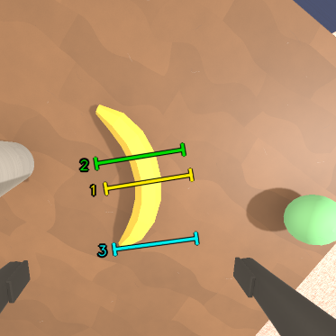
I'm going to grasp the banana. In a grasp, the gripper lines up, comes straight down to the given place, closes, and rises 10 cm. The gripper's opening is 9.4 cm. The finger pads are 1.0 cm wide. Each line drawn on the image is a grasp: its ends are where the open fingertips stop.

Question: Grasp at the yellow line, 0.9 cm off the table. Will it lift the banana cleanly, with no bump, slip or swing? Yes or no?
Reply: Yes
